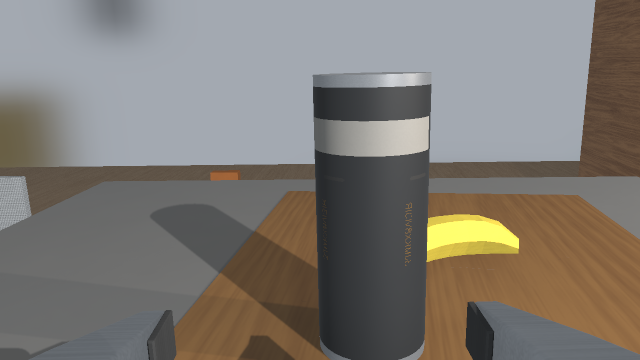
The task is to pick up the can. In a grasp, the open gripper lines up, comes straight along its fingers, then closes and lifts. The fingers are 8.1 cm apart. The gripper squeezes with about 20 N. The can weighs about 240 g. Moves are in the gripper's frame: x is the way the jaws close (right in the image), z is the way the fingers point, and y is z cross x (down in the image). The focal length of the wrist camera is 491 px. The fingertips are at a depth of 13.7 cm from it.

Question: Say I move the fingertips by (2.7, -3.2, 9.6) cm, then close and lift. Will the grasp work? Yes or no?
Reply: Yes
